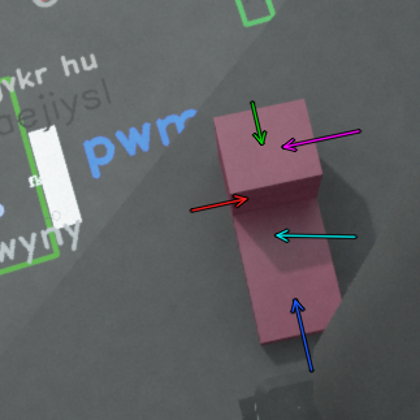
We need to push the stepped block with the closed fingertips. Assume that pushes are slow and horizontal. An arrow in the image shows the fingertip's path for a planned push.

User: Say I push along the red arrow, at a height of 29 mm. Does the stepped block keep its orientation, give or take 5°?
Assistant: Yes

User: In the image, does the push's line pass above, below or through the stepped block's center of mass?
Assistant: Through it

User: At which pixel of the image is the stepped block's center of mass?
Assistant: [273, 196]

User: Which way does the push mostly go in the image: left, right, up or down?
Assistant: right

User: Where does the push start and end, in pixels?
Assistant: From [191, 210] to [245, 199]
